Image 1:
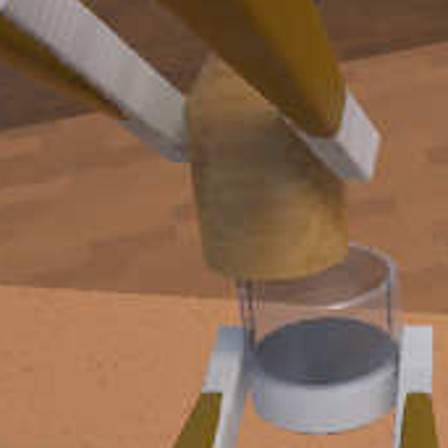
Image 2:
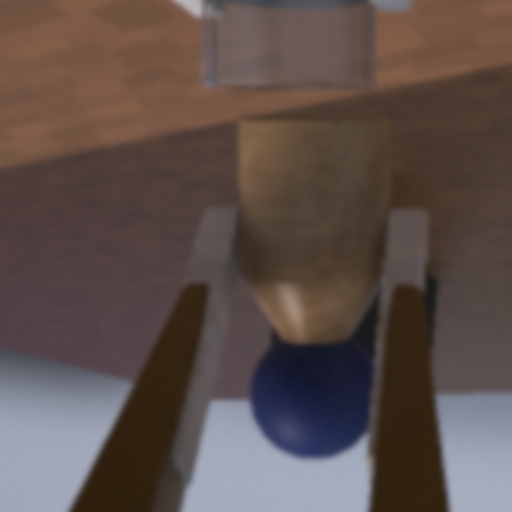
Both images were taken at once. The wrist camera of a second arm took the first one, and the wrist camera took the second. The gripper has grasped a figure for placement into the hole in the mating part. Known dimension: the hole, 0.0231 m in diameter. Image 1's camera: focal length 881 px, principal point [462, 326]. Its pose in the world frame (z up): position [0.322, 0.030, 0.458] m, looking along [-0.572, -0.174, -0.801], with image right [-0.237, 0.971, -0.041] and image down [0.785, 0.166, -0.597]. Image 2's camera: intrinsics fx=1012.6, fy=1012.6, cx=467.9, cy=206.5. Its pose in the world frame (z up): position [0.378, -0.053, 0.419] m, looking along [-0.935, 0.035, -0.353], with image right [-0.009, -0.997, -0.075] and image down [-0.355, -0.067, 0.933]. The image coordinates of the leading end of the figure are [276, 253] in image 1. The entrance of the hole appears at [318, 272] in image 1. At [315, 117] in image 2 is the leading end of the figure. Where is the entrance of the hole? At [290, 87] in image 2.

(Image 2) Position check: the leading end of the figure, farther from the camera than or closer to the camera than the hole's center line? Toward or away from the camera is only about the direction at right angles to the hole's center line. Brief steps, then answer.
Image 2: leading end at [315, 117], hole at [290, 87]
Image 1: leading end at [276, 253], hole at [318, 272]
Let g be the gap along the axis, d the offset away from image 2's camera, and s the offset to the right in image 2
s ≈ 3.8 mm
In image 2 it looks 4.4 mm out along the axis: 1.0 g + 0.04 d = 4.4
In image 1 it looks -6.2 mm across the axis (right is positive): 0.57 d - 0.82 s = -6.2
Solving: g = 4.6 mm, d = -5.4 mm
Answer: Closer
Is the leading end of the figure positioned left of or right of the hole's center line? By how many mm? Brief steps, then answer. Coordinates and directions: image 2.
Leading end at [315, 117], hole at [290, 87]
Gap along the axis ≈ 4.6 mm
Pushed straight in, it lands at [315, 86]
Its miss has a component of 25.5 px right
Scale that way ≈ 6.67 px/mm
Offset = 25.5 / 6.67 = 3.8 mm
Answer: Right, 3.8 mm
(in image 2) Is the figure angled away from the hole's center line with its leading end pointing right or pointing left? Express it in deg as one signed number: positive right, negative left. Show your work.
Leading end at [315, 117]
50 mm back along its center line: [316, 444]
If it were straight, that would be at [316, 444]
The difference has a component of 0.6 px left
At about 6.59 px/mm, that's 0.6 / 6.59 = 0.1 mm
Its rear end leans asin(0.1 / 50) = 0° that way
Answer: 0
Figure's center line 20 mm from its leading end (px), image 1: [264, 127]
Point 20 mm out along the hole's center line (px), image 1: [309, 152]
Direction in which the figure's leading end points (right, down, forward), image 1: [-0.01, 0.88, 0.47]
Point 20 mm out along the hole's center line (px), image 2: [290, 216]
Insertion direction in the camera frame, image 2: [0.01, -1.00, -0.08]
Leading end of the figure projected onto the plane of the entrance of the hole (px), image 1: [279, 280]
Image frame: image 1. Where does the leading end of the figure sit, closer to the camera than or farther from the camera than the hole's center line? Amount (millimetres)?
Closer, 2.0 mm
